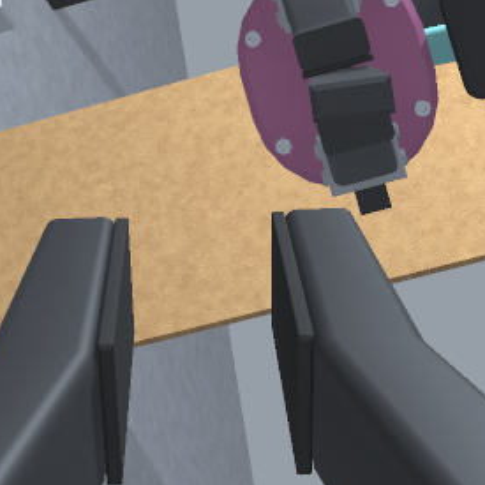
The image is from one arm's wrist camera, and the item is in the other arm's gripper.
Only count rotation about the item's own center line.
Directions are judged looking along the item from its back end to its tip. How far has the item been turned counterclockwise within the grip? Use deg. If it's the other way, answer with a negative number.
+8

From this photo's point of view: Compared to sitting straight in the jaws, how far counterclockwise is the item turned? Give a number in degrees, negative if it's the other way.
-8

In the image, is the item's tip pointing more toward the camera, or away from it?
toward
